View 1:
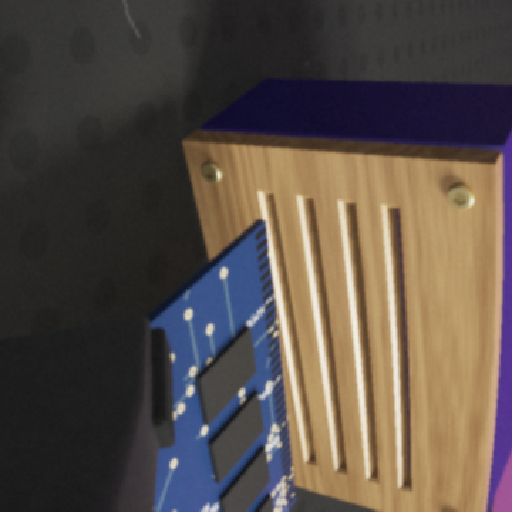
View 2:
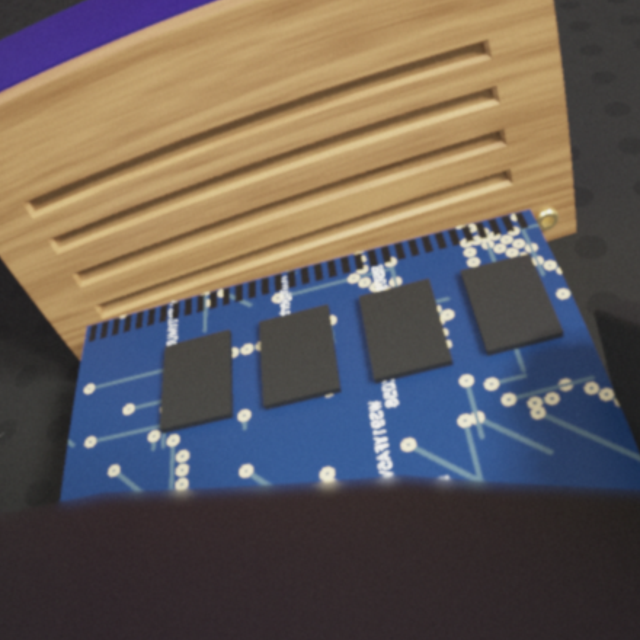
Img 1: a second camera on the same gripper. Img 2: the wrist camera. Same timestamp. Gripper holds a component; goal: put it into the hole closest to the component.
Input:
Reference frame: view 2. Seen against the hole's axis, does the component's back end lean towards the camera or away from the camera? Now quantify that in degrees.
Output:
away, 1°

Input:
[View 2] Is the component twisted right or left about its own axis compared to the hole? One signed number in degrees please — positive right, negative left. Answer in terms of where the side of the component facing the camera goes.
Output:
1

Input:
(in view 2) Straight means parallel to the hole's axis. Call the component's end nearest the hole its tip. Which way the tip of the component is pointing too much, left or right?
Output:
It points too much to the right.

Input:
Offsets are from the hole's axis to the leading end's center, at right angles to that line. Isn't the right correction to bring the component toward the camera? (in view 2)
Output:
No

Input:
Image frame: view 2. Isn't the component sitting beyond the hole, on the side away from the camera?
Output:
No
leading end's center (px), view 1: (281,380)
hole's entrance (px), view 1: (292,348)
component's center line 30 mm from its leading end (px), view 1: (189,487)
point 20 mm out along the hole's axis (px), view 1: (240,415)
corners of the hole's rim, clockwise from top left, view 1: (262,199), (272,200), (314,461), (306,458)
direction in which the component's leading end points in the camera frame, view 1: [0.57, -0.35, 0.74]
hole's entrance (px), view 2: (298,244)
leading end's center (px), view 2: (300,270)
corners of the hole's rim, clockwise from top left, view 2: (103,305), (501,174), (503,184), (109,313)
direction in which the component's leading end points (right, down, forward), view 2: [-0.08, -0.72, 0.69]
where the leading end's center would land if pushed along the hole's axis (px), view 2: (293,233)
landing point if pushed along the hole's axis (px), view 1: (303,351)

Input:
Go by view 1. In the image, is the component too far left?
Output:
No
